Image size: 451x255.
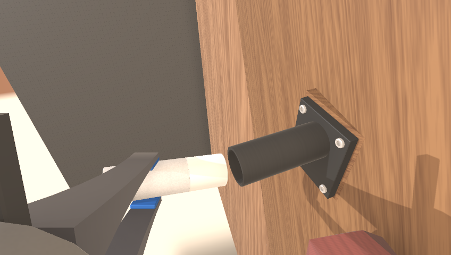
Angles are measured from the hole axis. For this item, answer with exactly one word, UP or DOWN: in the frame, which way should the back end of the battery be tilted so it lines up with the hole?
DOWN
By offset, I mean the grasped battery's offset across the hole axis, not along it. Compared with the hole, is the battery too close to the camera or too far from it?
Too far
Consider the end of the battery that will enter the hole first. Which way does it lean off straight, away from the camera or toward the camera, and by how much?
Away from the camera, 5°
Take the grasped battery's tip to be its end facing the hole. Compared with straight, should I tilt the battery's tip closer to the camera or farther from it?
Closer to the camera.
